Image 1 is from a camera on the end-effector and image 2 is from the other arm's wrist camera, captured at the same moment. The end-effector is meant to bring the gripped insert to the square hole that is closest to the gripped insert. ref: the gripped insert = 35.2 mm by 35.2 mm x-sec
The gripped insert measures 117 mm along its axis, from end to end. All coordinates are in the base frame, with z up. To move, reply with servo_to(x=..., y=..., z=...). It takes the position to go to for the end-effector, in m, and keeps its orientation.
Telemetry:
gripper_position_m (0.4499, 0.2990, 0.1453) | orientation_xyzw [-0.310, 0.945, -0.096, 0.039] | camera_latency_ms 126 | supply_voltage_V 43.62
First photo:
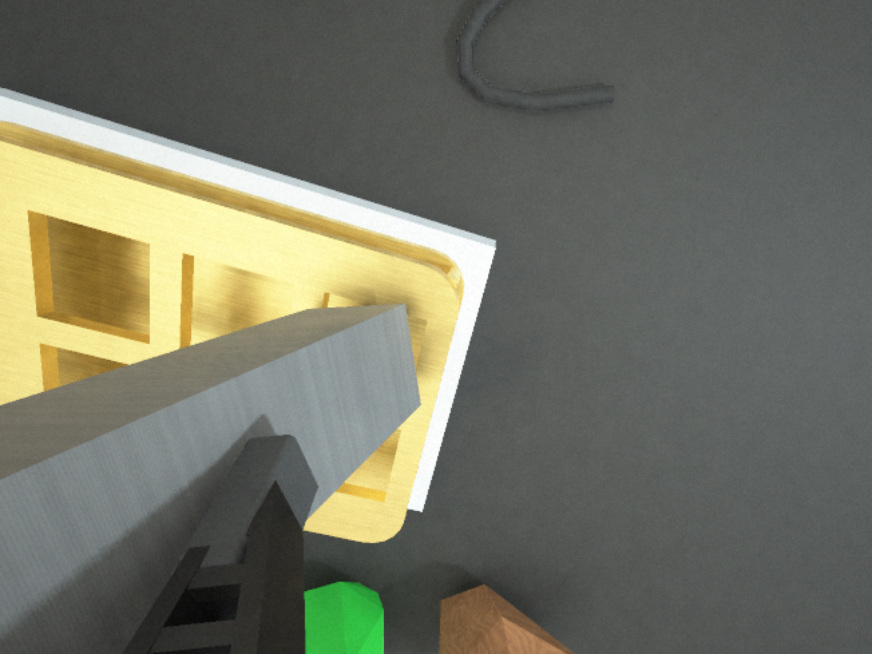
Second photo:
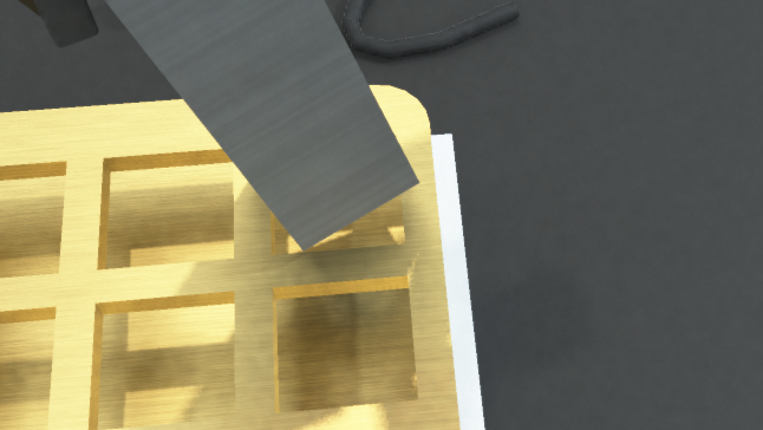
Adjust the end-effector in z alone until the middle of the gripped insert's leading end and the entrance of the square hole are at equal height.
servo_to(x=0.4499, y=0.2990, z=0.1370)

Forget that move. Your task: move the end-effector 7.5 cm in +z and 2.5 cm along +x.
servo_to(x=0.4749, y=0.2990, z=0.2203)

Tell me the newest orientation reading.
[-0.310, 0.945, -0.096, 0.039]
